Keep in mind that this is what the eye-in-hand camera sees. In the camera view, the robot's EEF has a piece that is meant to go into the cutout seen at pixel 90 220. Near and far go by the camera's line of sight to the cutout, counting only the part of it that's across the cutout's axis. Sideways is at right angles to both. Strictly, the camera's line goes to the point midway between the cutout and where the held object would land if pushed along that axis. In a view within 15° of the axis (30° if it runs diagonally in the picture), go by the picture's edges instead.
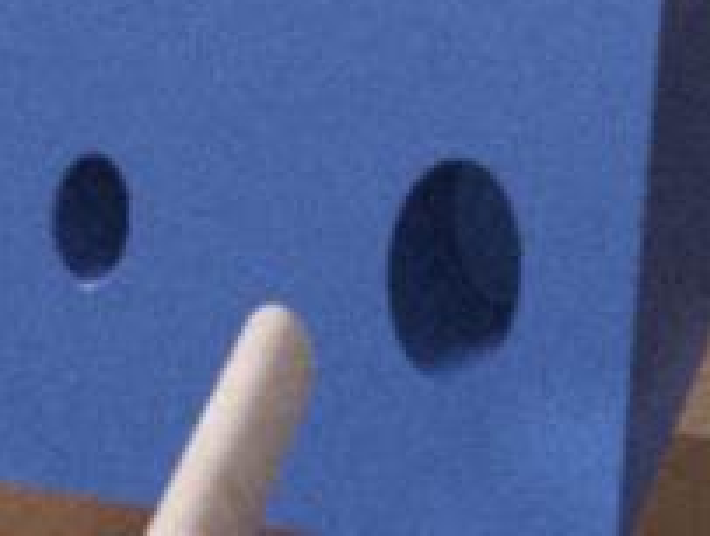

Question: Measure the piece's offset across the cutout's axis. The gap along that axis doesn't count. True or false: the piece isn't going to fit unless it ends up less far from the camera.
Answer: False
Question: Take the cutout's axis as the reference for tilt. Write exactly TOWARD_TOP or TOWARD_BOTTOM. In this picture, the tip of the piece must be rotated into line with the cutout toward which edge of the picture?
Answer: TOWARD_BOTTOM
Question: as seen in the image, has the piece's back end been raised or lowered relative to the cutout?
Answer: it's been lowered.
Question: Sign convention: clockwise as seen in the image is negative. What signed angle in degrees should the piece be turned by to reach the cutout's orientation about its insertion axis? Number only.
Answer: -4
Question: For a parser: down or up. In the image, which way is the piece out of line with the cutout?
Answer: down
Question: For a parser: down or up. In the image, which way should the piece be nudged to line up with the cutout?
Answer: up
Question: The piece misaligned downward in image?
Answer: Yes
